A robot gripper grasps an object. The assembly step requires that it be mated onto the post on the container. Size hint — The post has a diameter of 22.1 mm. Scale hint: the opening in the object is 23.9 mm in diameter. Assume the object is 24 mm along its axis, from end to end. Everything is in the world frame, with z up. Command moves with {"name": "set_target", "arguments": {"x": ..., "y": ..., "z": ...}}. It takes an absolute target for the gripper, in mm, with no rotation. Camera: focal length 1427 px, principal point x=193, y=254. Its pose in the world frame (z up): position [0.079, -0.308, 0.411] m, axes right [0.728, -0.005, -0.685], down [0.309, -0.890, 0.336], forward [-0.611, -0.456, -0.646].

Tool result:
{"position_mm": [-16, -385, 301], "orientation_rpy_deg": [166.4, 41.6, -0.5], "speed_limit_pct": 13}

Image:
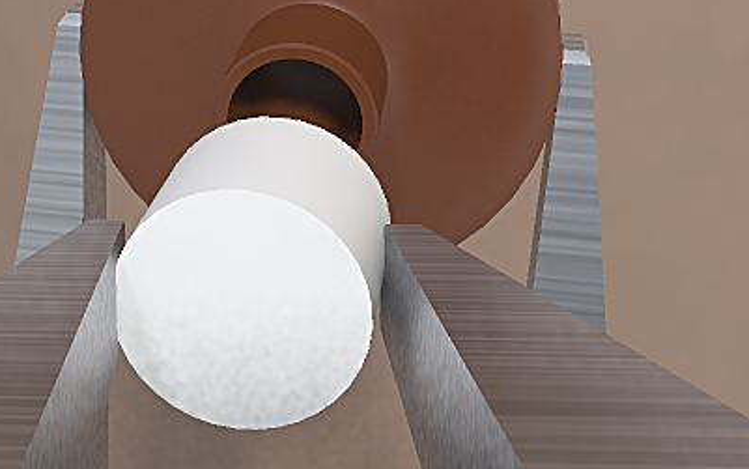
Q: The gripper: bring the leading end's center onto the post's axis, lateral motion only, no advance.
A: {"name": "set_target", "arguments": {"x": -17, "y": -381, "z": 301}}

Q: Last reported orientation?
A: [166.4, 41.6, -0.5]
